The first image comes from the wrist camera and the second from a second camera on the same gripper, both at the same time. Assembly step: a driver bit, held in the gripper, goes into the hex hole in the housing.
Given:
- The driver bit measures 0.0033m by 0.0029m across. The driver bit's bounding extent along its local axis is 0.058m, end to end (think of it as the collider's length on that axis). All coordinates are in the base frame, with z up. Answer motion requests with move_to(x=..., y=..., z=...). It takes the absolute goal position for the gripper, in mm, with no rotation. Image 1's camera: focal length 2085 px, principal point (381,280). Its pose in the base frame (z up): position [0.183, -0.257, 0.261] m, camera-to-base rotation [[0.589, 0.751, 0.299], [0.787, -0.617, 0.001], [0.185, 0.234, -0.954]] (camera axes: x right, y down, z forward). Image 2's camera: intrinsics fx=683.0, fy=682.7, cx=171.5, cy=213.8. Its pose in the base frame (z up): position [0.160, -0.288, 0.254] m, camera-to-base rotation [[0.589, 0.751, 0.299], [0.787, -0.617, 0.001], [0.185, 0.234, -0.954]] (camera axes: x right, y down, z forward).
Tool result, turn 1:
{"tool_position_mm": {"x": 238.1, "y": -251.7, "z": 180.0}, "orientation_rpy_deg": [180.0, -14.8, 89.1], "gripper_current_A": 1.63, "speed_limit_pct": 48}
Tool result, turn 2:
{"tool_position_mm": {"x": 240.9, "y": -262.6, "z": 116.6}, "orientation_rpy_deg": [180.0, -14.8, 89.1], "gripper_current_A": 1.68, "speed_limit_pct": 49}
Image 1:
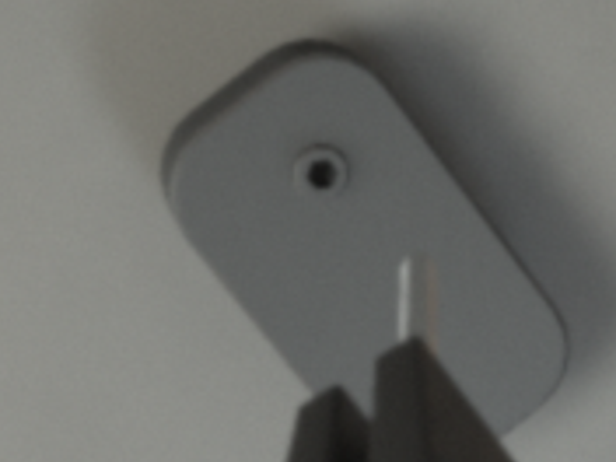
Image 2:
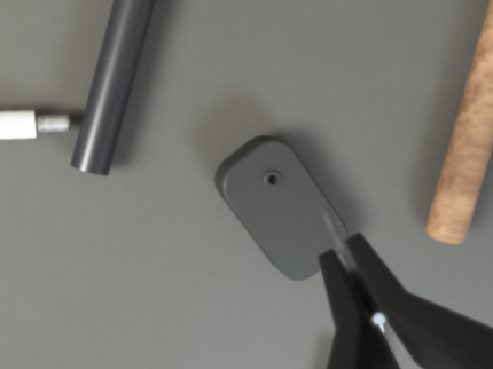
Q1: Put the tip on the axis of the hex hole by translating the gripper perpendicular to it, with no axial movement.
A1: move_to(x=237.6, y=-264.0, z=116.6)

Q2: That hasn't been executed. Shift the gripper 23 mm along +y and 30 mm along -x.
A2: move_to(x=210.9, y=-239.6, z=116.6)
